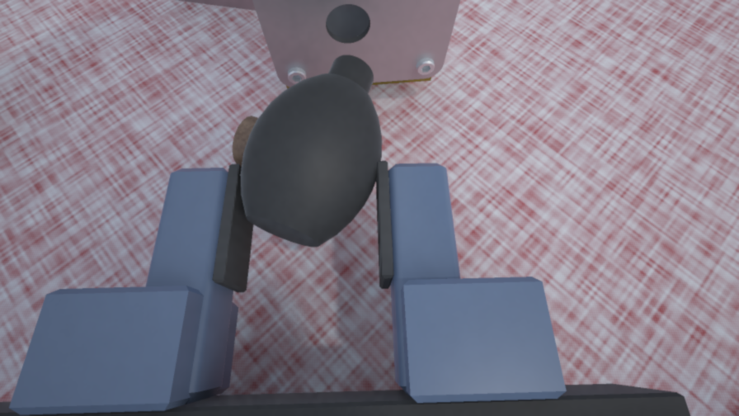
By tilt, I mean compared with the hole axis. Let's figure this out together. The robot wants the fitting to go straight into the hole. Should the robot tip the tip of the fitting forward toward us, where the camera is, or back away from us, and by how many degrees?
Back away from us, 2 degrees.

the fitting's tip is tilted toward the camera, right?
yes

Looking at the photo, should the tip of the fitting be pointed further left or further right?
It should be pointed further left.

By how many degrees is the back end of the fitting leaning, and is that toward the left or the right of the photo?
24°, toward the left.

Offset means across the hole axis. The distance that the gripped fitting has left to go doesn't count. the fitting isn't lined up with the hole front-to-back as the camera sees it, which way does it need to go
forward, toward the camera

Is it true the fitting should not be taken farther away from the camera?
Yes
